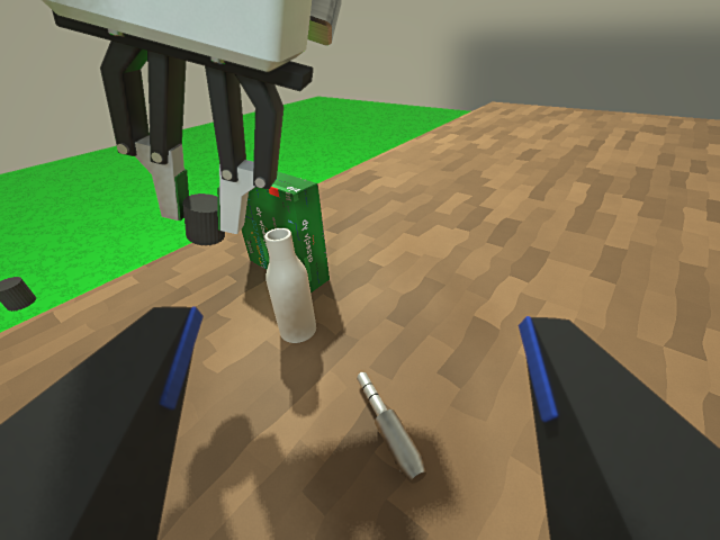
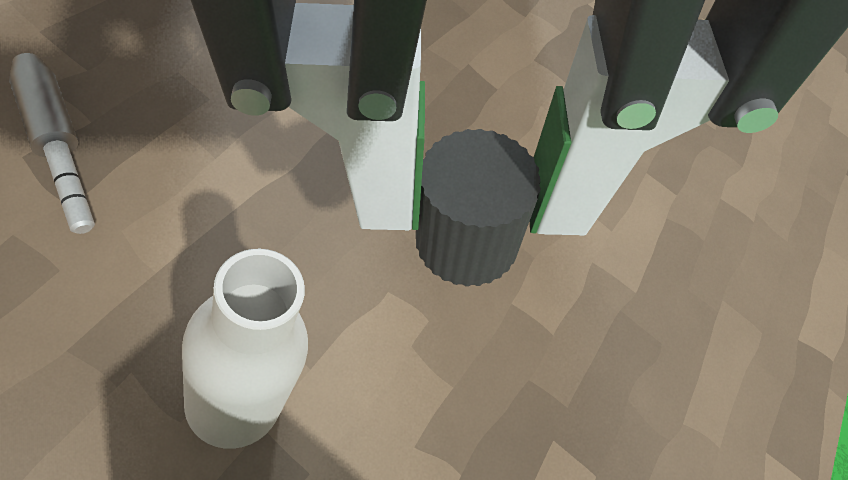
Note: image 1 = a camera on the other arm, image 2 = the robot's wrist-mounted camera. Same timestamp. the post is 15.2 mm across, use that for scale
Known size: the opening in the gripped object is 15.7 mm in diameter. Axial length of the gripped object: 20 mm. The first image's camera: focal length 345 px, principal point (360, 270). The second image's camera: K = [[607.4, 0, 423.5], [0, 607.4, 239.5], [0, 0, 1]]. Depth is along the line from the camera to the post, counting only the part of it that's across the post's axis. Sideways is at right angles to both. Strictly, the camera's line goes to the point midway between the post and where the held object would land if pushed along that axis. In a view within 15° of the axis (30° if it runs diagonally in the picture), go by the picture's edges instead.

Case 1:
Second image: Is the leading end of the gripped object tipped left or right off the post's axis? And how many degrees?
Right, 15.0 deg

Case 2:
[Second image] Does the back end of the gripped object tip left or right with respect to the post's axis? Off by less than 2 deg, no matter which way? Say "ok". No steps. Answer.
Left

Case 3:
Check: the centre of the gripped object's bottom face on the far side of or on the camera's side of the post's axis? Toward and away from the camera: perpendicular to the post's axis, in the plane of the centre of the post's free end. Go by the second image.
Far side

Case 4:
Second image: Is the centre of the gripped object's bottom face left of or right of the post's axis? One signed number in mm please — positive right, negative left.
28.3

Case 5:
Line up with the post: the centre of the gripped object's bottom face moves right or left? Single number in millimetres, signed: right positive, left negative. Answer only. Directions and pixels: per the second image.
-28.3
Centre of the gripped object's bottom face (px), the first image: (205, 235)
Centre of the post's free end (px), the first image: (277, 234)
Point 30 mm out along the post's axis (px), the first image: (267, 184)
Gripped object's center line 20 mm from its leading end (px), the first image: (204, 203)
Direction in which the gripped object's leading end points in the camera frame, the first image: [-0.23, 0.77, 0.60]
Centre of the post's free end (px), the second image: (260, 287)
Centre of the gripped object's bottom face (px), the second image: (467, 239)
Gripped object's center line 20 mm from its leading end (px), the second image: (480, 176)
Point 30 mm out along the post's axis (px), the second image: (282, 194)
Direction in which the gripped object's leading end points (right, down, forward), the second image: [-0.05, 0.51, 0.86]
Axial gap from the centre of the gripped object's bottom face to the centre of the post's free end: 6.8 mm
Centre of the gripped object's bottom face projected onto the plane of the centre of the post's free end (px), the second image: (454, 256)
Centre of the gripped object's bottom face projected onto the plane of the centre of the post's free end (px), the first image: (209, 245)
